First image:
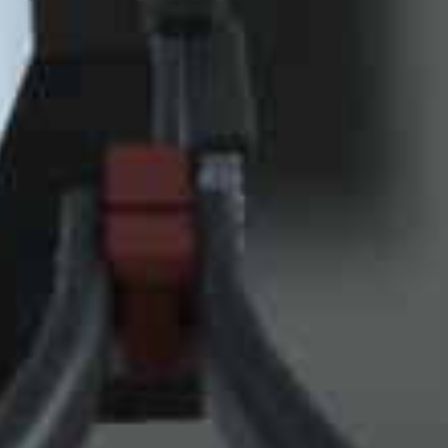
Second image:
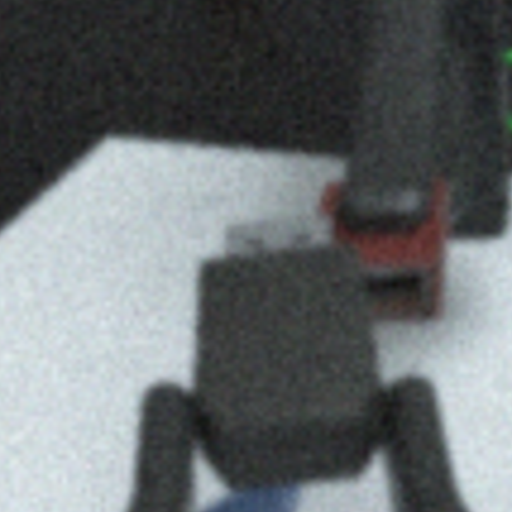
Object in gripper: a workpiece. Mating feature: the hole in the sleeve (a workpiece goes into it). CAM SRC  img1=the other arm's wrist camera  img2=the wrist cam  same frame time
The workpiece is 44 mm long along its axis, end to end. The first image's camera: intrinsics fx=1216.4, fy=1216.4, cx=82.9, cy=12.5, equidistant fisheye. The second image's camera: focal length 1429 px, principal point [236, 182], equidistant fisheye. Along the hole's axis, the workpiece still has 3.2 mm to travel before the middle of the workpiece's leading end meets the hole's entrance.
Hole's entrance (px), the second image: [372, 292]

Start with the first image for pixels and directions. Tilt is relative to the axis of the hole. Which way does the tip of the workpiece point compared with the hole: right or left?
Left
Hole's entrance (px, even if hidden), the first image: [145, 201]

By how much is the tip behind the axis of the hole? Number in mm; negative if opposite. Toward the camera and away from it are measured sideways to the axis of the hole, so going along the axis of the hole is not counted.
11

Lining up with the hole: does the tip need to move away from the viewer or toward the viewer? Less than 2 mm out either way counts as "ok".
Toward

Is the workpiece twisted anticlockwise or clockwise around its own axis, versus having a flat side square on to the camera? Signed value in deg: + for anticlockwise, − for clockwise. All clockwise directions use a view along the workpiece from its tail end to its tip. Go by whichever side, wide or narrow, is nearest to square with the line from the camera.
6
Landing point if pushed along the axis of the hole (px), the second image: [282, 222]
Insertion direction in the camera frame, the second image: [0.18, -0.44, 0.88]
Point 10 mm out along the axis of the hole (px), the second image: [363, 336]
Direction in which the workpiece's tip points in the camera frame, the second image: [0.00, -0.41, 0.91]

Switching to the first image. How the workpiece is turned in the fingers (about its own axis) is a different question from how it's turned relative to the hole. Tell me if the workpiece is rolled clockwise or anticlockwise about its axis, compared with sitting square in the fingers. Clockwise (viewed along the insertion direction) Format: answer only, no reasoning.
Anticlockwise
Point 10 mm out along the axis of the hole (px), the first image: [144, 158]

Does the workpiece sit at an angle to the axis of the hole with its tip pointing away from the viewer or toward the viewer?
Away

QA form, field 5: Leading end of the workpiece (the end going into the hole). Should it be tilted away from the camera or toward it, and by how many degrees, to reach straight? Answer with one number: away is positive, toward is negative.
-10°
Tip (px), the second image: [278, 235]
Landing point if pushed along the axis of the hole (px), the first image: [225, 267]
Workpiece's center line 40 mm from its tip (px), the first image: [208, 61]
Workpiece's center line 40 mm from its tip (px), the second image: [290, 428]
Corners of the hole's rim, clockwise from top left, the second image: [318, 275], [422, 273], [425, 310], [322, 311]
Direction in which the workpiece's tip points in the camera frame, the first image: [-0.03, 0.57, -0.82]
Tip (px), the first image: [223, 252]

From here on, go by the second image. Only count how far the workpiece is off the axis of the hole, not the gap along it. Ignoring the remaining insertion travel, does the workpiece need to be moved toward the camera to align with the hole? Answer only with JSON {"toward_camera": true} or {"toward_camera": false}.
{"toward_camera": false}

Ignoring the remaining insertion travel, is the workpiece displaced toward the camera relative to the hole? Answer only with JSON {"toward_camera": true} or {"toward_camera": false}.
{"toward_camera": true}
